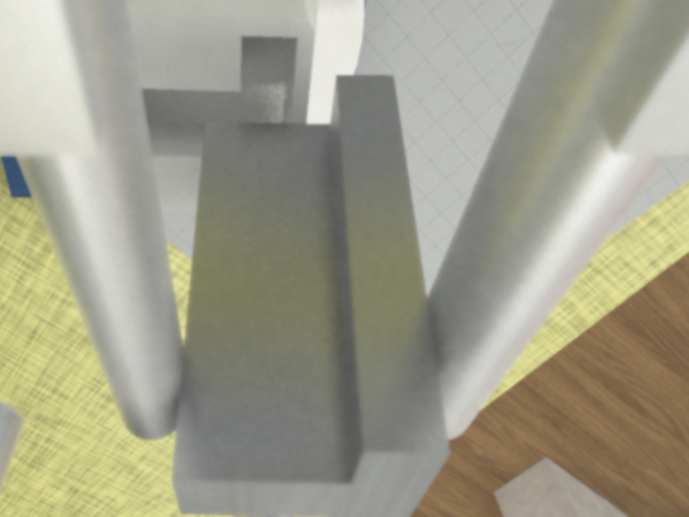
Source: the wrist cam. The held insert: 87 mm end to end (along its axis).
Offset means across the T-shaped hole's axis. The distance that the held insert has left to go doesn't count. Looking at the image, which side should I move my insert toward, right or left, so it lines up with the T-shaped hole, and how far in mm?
Left, 20.5 mm
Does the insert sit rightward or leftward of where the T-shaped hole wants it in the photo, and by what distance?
Rightward, 20.5 mm
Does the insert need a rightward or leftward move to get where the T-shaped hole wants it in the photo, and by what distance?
Leftward, 20.5 mm
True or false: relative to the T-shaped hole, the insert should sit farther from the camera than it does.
False
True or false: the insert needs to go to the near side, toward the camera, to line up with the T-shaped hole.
True
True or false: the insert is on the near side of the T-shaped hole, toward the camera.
False
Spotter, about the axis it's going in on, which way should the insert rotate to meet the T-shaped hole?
Clockwise
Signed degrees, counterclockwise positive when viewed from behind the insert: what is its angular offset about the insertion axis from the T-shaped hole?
+2
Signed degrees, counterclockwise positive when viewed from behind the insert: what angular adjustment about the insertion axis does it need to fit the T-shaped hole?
-2
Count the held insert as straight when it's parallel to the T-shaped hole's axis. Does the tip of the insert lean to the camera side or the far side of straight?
It leans to the camera side, by 13°.
